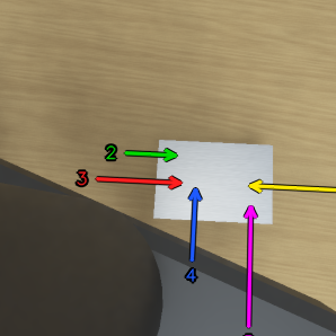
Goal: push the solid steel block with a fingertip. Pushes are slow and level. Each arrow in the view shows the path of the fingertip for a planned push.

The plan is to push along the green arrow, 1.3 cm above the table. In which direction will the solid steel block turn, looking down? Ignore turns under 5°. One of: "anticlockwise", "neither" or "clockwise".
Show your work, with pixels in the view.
The push goes from (126, 153) to (174, 155).
In the view, it goes mostly right.
The center of mass is at (213, 183).
The push's line passes above the center of mass.
Pushing right, above the center of mass, turns it clockwise.
Answer: clockwise
